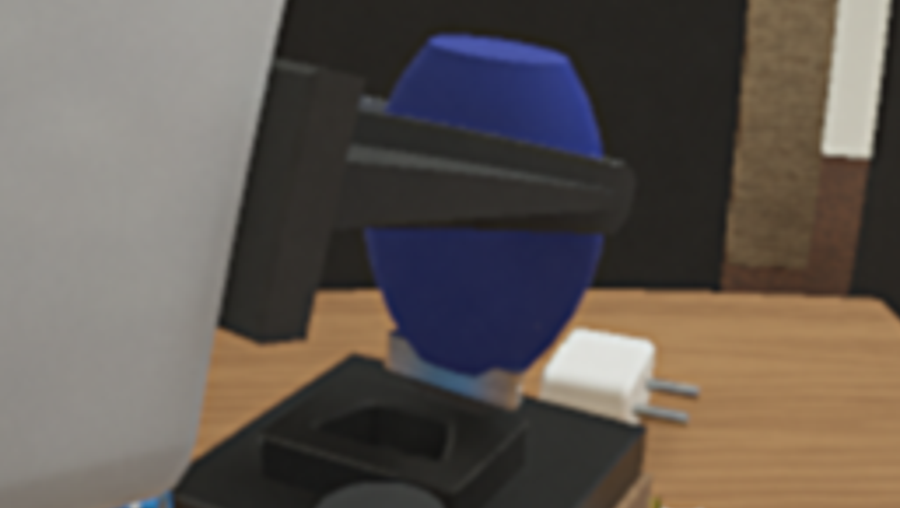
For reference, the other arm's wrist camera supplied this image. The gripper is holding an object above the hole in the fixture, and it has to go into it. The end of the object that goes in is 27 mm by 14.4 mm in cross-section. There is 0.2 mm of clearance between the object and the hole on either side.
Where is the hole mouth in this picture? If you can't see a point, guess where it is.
[393, 426]
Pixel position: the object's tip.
[462, 400]
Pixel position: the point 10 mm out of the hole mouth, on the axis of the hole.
[391, 378]
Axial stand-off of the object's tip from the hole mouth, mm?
4 mm
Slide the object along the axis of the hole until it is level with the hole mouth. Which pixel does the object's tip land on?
[461, 421]
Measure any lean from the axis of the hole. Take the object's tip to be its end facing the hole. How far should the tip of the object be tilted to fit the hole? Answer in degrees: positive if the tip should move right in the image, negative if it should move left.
+4.4°
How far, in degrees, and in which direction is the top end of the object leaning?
4.4° to the right
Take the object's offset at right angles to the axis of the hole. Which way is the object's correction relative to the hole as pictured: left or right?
Left
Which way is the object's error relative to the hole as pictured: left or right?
Right
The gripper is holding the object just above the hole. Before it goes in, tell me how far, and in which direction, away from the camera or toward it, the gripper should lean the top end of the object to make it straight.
2.0 degrees, away from the camera
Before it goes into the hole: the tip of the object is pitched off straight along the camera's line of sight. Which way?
Away from the lens
